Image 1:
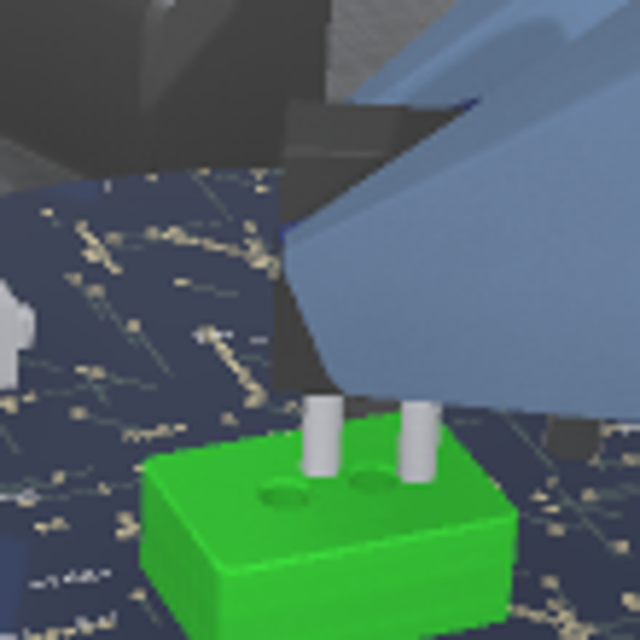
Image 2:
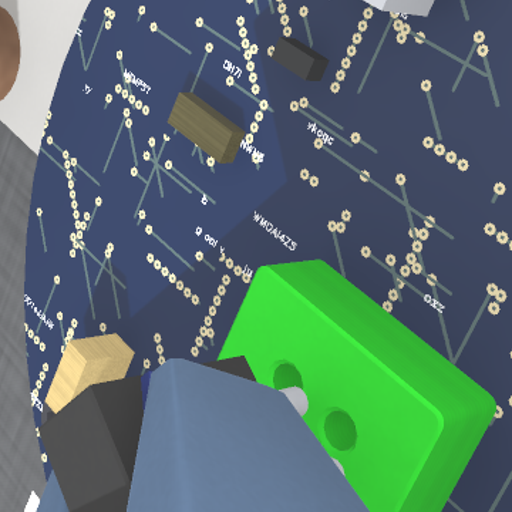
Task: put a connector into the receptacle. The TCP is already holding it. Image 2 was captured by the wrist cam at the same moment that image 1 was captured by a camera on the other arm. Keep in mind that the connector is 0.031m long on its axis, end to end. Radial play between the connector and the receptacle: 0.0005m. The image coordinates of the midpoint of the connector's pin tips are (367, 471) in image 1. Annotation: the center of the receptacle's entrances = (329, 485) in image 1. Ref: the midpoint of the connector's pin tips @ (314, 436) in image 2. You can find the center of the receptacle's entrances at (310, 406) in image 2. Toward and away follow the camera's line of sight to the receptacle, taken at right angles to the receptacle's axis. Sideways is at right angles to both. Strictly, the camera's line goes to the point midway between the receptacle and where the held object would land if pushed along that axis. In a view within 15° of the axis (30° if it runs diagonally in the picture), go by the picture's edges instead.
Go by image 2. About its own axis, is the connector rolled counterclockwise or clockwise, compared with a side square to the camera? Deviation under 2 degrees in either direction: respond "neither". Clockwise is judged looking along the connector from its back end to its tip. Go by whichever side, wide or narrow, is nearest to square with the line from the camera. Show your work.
Across its tip, its midline runs from (289, 388) to (339, 486)
Square to the camera, that would run from (297, 384) to (330, 490)
So it's rolled about 13° counterclockwise
Answer: Counterclockwise
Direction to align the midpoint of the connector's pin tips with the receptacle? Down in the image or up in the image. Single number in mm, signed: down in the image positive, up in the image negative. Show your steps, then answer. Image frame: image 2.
Tip at (314, 436), receptacle at (310, 406)
Gap along the axis ≈ 1.6 mm
Pushed straight in, it lands at (323, 434)
Its miss has a component of 29.8 px down in the image
Scale that way ≈ 9.87 px/mm
Offset = 29.8 / 9.87 = 3.0 mm
Answer: -3.0
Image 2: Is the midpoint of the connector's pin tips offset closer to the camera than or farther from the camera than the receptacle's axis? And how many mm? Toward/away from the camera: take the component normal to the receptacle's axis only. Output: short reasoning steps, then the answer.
Image 2: tip at (314, 436), receptacle at (310, 406)
Image 1: tip at (367, 471), receptacle at (329, 485)
Let g be the gap along the axis, d the offset away from image 2's camera, and s the offset downward in image 2
s ≈ 3.0 mm
In image 2 it looks 0.5 mm out along the axis: 0.64 g + 0.77 d - 0.01 s = 0.5
In image 1 it looks 1.4 mm out along the axis: 0.85 g - 0.51 d - 0.12 s = 1.4
Solving: g = 1.7 mm, d = -0.7 mm
Answer: Closer, 0.7 mm
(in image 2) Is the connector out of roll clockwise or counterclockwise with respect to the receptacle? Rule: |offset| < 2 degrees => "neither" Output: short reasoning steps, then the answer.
Across its tip, its midline runs from (289, 388) to (339, 486)
Matched to the receptacle, that would run from (278, 402) to (351, 472)
So it's rolled about 25° clockwise
Answer: Clockwise
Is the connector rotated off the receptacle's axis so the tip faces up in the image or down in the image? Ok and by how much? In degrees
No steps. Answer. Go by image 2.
0 degrees
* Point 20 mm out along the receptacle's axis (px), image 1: (344, 269)
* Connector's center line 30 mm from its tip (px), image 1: (393, 137)
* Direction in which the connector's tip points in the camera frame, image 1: [-0.02, 0.76, 0.65]
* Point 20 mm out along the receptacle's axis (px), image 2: (180, 439)
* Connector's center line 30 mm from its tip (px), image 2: (102, 496)
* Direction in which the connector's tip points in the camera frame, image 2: [0.74, 0.04, 0.67]
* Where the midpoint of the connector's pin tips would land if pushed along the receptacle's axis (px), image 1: (366, 487)
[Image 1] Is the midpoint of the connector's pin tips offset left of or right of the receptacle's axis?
Right
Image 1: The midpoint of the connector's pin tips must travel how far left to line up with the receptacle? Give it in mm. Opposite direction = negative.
3.1
